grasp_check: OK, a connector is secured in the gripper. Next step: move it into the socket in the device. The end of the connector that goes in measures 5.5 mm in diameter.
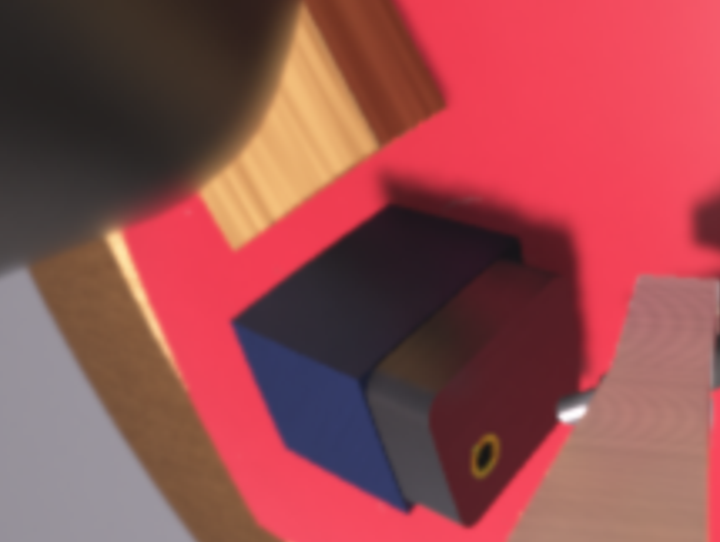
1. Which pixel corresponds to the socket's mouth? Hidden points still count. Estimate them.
(485, 455)
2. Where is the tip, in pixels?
(564, 411)
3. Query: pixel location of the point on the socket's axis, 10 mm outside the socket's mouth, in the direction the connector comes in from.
(528, 474)
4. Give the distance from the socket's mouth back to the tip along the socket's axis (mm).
12.4
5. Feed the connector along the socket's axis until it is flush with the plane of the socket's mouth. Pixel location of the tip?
(509, 391)
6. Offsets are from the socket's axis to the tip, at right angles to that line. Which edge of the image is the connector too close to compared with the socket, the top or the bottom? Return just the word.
top
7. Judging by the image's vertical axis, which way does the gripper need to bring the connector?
Down
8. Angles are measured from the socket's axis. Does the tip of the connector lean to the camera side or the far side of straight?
It leans to the far side, by 17.3°.
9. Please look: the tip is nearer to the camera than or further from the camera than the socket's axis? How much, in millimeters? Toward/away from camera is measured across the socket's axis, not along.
0.3 mm further
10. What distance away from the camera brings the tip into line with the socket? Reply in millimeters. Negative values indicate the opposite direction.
-0.3
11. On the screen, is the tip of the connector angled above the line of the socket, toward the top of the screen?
No
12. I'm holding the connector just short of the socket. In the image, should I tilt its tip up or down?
Up
